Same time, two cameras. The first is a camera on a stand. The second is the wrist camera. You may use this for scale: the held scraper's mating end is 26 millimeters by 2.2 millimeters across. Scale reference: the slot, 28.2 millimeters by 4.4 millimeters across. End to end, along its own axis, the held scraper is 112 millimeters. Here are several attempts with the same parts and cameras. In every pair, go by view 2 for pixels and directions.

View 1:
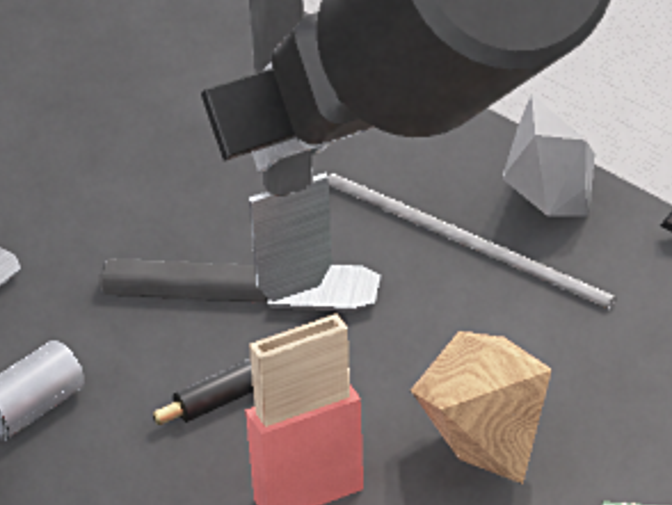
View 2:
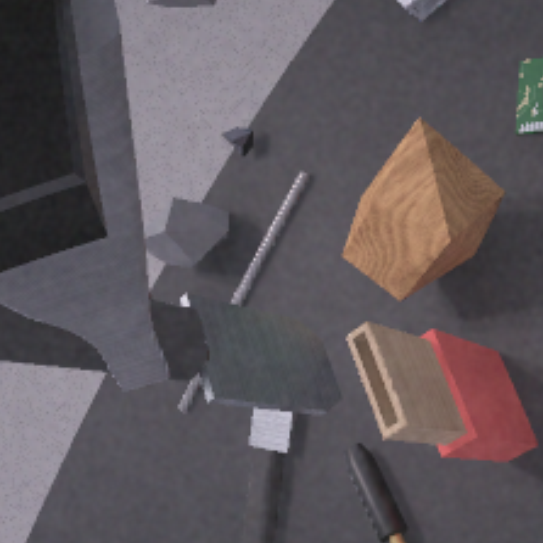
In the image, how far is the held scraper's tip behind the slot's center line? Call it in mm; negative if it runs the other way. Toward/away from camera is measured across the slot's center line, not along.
0.0

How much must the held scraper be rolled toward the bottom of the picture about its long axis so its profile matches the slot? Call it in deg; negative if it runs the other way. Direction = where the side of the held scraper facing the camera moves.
0

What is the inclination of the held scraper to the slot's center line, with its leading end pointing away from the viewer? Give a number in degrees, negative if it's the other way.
0

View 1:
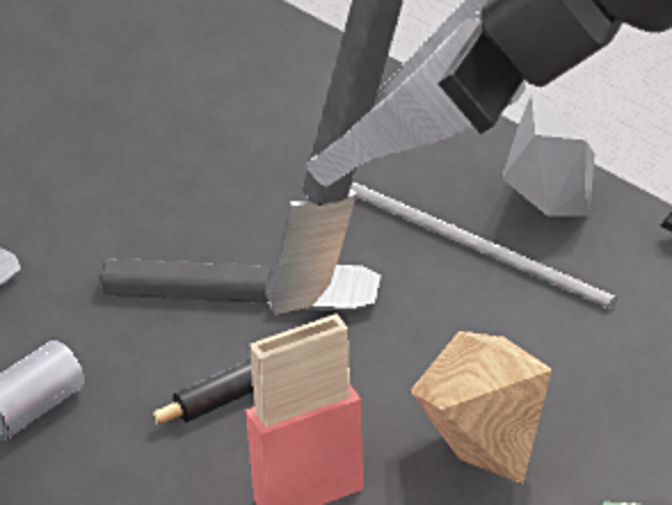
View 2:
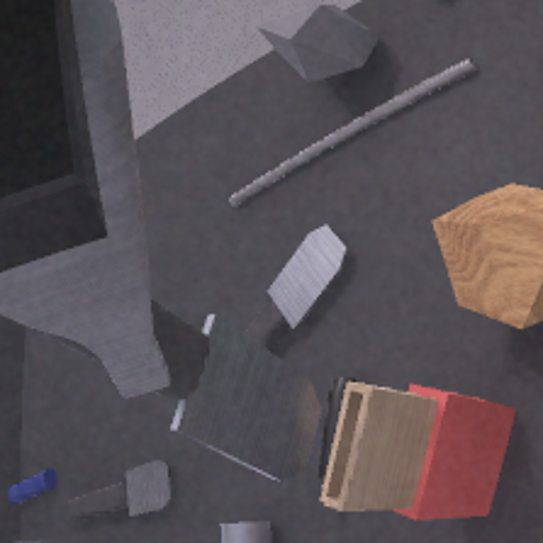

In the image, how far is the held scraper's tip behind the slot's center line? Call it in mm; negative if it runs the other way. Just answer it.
3.2

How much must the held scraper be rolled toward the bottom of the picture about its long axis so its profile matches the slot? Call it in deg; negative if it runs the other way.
13

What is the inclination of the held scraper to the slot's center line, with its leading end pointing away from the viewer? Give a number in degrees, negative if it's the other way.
4

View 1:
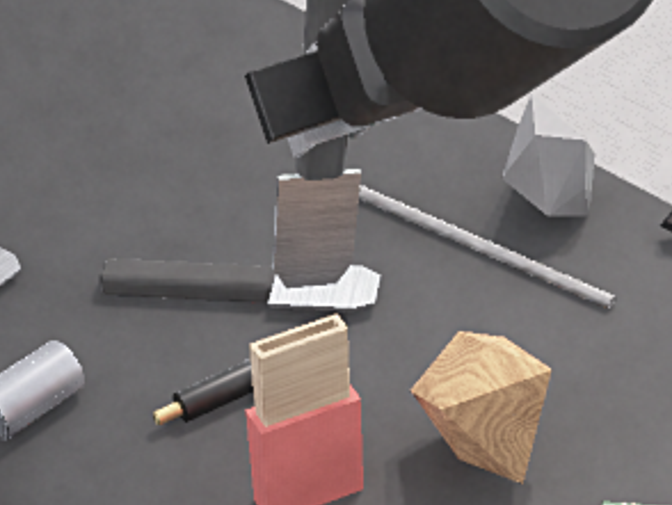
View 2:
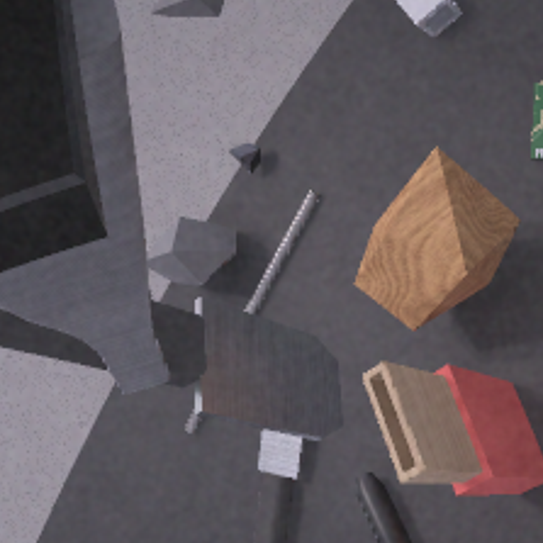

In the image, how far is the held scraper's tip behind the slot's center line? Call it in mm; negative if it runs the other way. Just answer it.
2.1

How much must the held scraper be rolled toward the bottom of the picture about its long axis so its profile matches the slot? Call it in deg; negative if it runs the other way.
-12

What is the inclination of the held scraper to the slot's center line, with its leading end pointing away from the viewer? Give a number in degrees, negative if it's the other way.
-4
